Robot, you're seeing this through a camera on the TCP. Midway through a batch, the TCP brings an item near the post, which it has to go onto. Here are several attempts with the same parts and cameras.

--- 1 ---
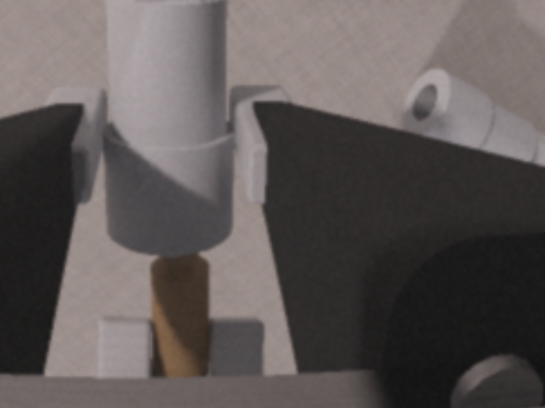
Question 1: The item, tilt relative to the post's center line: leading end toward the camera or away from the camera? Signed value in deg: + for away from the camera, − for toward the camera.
-3
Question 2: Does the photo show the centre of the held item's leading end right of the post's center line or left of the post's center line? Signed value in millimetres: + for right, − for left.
-1.7
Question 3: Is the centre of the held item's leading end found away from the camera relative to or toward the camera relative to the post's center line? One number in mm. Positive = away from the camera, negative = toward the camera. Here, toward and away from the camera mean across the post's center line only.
-1.0

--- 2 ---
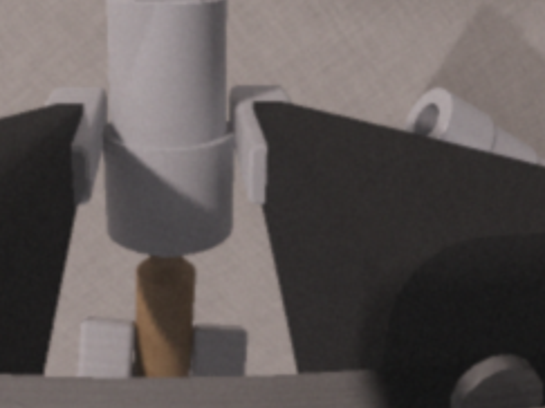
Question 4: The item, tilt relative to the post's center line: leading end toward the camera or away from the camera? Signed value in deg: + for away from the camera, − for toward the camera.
-2
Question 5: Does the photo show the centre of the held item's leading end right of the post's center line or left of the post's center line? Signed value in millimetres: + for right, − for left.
0.3
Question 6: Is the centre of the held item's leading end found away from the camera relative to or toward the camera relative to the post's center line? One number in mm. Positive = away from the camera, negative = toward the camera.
-0.2

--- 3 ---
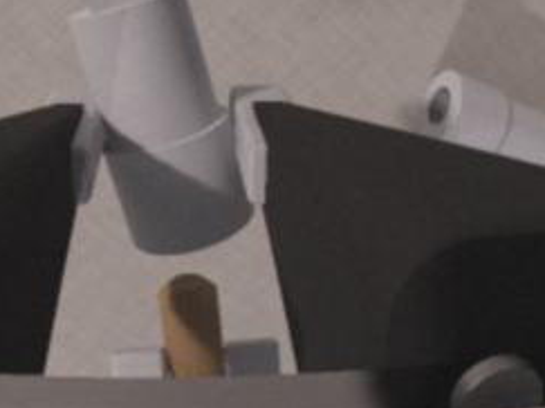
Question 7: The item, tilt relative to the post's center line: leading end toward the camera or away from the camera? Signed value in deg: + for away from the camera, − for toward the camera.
-1
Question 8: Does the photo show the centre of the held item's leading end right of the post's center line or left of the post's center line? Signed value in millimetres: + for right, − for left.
2.4
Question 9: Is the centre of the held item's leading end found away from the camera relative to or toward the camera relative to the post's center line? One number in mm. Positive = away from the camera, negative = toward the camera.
1.2

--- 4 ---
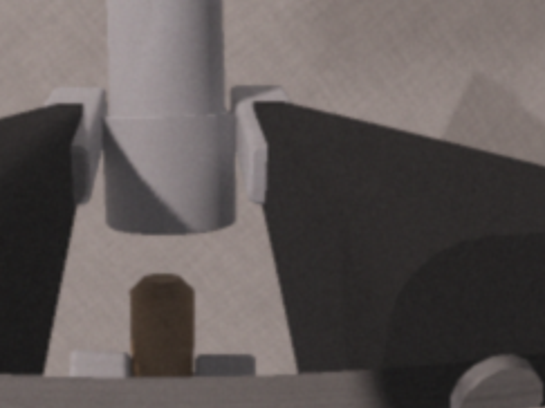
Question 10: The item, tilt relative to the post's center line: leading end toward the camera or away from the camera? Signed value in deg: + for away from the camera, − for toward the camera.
0
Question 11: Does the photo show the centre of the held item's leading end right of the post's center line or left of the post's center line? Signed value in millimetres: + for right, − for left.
1.5
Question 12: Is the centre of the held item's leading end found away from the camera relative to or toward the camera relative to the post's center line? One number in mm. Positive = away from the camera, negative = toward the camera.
2.5

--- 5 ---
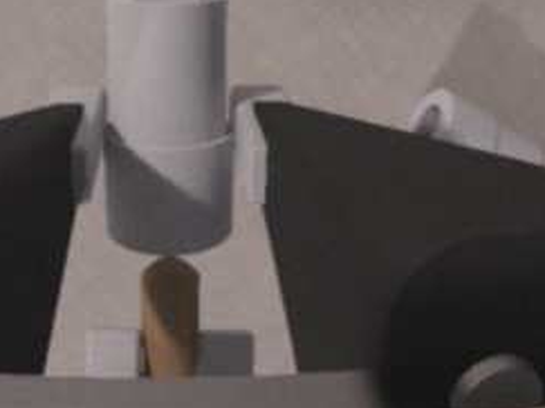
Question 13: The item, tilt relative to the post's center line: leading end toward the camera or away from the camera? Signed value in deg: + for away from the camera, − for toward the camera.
0
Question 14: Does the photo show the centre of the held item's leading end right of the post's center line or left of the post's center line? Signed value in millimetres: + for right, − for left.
0.0
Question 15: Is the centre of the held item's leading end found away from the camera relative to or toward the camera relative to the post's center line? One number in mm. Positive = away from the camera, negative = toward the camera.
0.0
